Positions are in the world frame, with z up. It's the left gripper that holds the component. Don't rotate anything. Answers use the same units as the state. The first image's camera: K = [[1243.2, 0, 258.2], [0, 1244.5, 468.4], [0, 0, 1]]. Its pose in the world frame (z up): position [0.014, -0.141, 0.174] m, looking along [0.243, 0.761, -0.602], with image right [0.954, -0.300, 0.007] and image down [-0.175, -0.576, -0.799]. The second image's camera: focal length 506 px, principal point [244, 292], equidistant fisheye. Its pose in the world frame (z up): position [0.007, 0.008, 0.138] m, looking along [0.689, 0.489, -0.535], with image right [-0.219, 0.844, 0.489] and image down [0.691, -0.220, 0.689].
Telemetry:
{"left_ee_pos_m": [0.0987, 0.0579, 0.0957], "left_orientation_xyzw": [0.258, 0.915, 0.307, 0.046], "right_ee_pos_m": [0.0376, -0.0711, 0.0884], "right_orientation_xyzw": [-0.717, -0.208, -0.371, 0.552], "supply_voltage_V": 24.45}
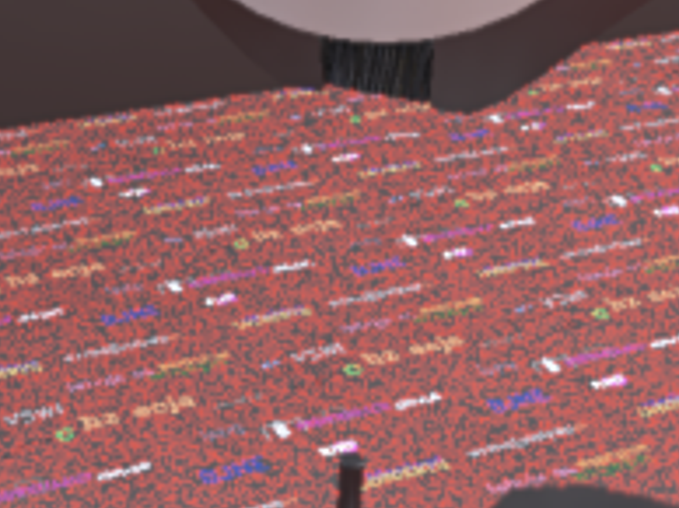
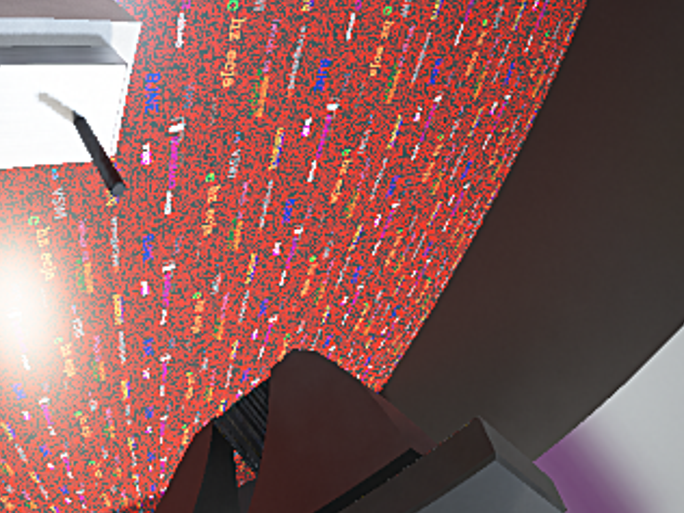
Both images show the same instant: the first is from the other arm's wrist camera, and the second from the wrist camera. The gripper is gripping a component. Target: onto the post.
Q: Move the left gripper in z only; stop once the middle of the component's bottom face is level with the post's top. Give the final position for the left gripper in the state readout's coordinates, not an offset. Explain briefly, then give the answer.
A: Now at [0.0987, 0.0579, 0.0957]
Move by [0.0000, 0.0000, -0.0784]
x: 0.0987 + 0.0000 = 0.0987
y: 0.0579 + 0.0000 = 0.0579
z: 0.0957 - 0.0784 = 0.0173
Final answer: [0.0987, 0.0579, 0.0173]
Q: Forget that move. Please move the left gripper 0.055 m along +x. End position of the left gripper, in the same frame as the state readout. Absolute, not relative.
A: [0.1537, 0.0579, 0.0957]
